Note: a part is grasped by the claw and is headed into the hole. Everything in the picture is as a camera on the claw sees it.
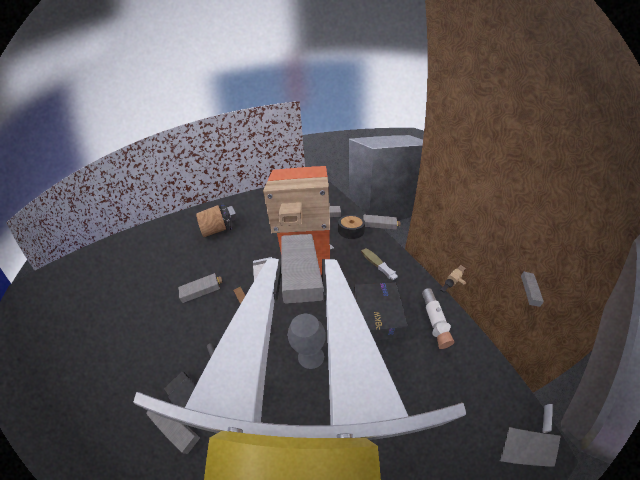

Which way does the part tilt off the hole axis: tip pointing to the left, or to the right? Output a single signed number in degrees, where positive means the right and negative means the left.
-6.0

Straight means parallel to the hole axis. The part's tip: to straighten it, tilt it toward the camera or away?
Toward, by 5.1°.

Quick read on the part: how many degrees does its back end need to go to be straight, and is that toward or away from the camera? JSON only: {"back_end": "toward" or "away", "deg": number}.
{"back_end": "away", "deg": 5.1}

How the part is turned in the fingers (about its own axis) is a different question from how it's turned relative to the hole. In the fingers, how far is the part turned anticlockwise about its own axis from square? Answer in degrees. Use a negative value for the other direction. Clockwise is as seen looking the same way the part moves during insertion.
0.2

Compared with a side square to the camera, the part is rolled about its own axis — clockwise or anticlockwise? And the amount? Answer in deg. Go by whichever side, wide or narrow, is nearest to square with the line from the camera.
3.0° clockwise
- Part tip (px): (296, 236)
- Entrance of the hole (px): (290, 219)
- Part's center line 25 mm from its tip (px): (298, 256)
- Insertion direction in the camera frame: [-0.01, -0.62, 0.79]
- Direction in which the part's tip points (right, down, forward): [-0.13, -0.55, 0.82]
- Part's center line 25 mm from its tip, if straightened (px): (294, 258)
